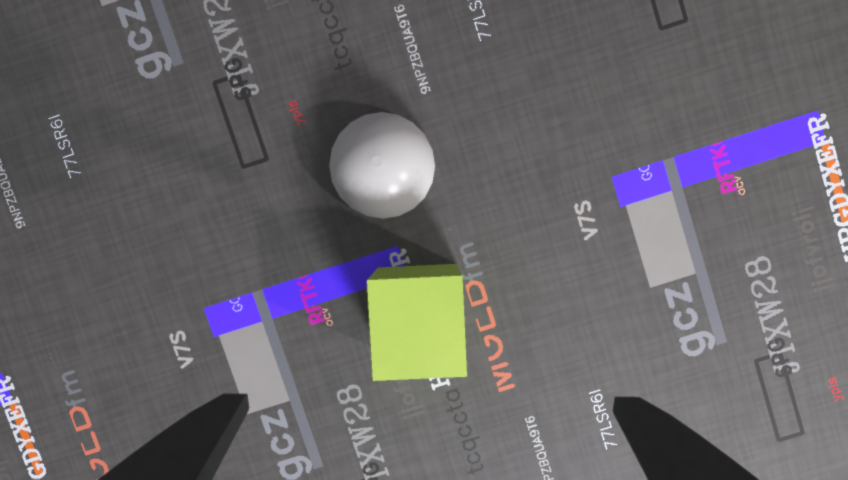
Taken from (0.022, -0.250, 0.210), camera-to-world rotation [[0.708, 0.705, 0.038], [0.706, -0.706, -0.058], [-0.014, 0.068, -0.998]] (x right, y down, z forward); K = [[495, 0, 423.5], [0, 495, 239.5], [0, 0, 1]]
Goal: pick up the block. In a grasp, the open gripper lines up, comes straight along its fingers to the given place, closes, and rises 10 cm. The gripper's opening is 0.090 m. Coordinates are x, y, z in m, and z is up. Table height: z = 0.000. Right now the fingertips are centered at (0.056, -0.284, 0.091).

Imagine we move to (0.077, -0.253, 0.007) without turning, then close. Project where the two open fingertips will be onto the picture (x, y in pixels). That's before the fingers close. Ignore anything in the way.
(411, 305) and (630, 306)

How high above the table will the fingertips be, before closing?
0.007 m

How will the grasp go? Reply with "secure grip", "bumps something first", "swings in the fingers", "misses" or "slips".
bumps something first

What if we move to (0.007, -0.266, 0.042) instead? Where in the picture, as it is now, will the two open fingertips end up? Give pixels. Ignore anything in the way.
(234, 207) and (500, 208)

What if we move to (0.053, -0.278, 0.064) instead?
(286, 345) and (588, 347)

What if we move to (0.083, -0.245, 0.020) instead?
(435, 309) and (669, 310)

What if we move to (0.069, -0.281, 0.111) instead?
(271, 474) and (711, 478)

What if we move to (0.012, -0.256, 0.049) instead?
(257, 196) and (535, 196)

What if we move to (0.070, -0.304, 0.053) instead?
(281, 426) and (558, 428)
